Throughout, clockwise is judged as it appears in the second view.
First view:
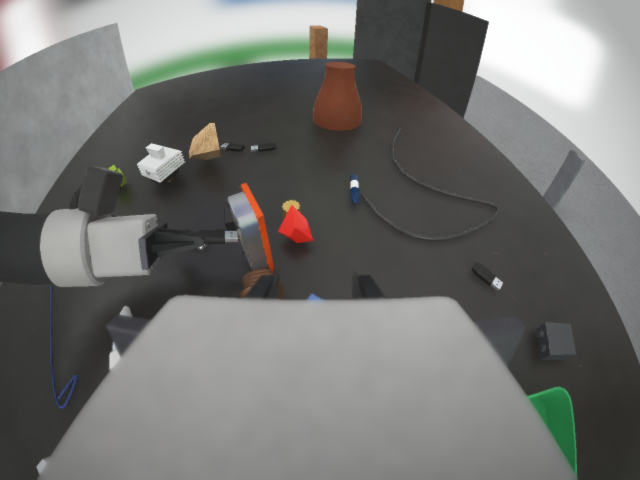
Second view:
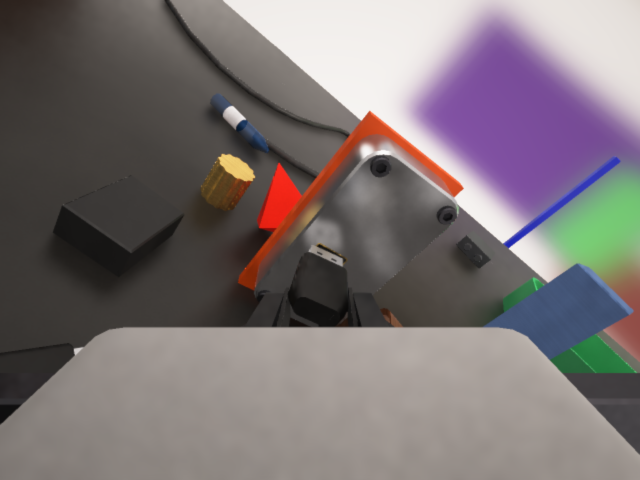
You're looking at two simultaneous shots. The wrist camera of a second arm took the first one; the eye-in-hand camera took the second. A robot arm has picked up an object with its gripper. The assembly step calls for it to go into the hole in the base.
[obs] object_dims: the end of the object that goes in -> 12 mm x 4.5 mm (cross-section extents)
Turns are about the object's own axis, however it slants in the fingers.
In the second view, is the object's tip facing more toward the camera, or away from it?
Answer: away
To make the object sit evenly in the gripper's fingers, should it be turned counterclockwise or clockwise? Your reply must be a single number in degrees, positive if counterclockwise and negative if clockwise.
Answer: 25
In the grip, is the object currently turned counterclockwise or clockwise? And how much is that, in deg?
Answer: clockwise, 25°
